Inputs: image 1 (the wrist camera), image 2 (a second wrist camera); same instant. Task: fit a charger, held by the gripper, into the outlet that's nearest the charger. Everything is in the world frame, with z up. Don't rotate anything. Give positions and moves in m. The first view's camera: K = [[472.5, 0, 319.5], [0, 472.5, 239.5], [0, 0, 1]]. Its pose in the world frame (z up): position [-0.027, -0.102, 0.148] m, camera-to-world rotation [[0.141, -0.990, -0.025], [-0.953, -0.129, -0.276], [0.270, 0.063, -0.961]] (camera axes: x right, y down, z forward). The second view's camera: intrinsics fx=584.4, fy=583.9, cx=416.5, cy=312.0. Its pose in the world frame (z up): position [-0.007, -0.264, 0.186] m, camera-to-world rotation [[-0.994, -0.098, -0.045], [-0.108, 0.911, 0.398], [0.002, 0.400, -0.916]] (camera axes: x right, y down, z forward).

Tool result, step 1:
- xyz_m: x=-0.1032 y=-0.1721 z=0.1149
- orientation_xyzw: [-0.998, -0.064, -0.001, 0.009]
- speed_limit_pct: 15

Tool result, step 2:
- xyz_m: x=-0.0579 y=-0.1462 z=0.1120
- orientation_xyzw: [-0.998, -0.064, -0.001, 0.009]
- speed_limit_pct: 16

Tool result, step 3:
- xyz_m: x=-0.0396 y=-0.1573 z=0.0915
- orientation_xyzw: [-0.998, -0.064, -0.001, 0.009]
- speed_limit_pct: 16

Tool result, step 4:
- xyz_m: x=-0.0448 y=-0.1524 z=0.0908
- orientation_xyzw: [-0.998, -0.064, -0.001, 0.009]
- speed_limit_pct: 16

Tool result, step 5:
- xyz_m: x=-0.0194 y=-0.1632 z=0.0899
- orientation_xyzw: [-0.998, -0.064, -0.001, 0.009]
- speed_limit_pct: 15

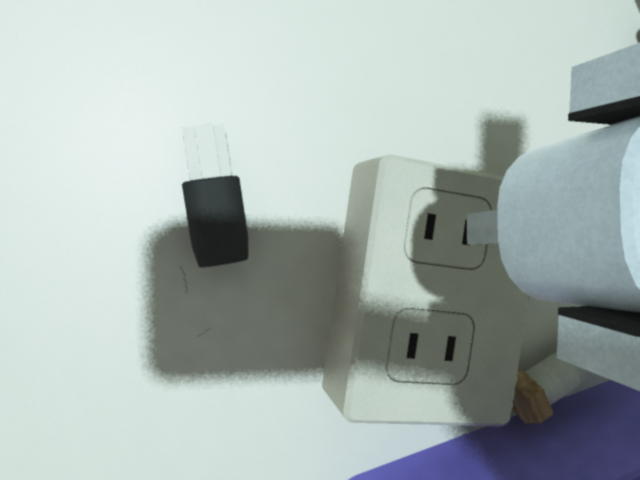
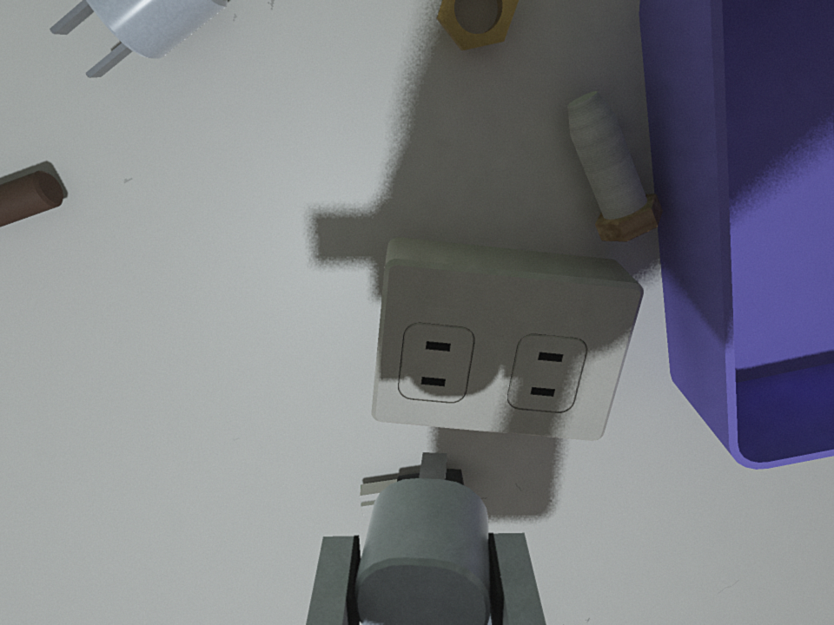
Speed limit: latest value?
15%
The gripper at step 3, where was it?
x=-0.0396 y=-0.1573 z=0.0915
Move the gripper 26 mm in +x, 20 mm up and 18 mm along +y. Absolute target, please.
x=0.0066 y=-0.1452 z=0.1099
